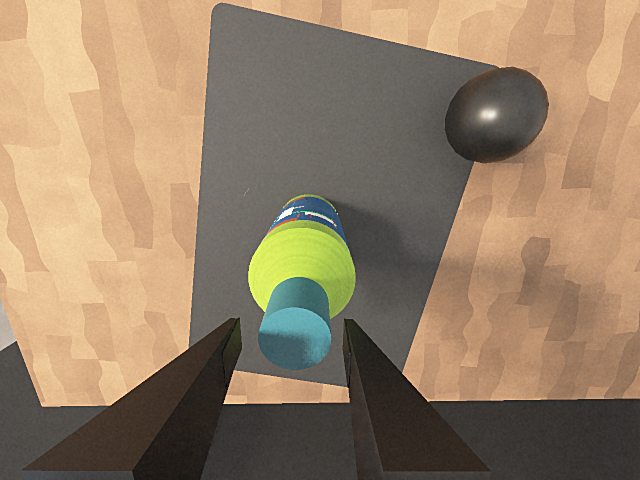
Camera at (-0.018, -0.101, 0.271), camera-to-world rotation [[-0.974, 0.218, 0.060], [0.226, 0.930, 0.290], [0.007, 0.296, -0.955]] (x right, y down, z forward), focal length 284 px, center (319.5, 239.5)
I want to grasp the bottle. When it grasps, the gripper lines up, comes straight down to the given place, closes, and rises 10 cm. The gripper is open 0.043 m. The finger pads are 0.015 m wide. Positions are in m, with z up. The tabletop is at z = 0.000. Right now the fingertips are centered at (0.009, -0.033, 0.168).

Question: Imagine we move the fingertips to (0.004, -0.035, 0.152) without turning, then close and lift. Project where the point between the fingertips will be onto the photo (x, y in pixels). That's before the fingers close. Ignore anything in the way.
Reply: (303, 306)

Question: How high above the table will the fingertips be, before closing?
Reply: 0.152 m

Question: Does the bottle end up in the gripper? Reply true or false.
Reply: true

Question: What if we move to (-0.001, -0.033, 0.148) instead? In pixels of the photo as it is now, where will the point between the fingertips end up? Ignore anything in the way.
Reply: (315, 304)

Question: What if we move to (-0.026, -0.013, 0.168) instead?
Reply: (382, 355)

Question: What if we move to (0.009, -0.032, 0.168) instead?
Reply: (292, 334)

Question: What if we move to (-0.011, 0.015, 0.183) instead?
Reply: (365, 441)

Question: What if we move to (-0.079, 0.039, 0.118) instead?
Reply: (460, 352)

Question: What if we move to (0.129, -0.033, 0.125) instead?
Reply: (102, 329)

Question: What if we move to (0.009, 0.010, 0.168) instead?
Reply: (315, 410)

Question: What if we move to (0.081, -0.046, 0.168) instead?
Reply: (119, 340)
